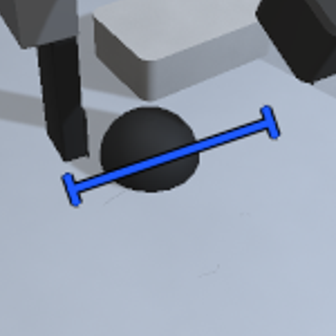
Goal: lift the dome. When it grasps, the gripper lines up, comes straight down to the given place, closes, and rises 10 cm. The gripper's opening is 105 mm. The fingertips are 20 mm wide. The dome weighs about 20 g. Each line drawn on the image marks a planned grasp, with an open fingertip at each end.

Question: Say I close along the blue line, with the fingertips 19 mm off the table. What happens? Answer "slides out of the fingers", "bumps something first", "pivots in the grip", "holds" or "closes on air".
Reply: slides out of the fingers
